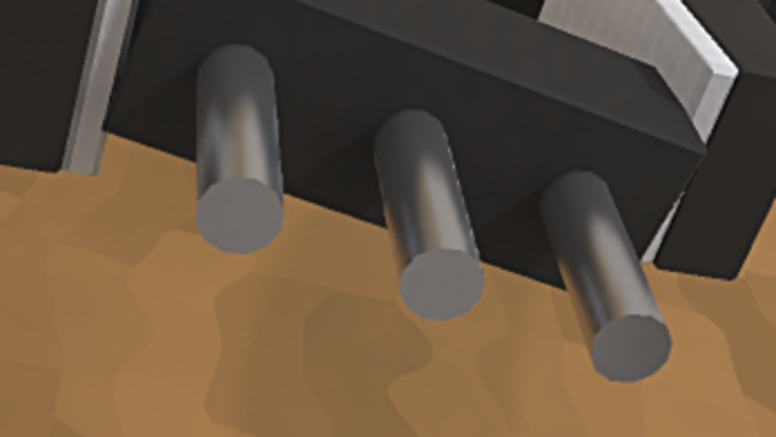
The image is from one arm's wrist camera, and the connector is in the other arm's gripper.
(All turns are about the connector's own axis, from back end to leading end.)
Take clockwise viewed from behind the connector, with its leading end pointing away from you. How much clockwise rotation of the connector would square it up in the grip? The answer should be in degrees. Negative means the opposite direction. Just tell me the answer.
7
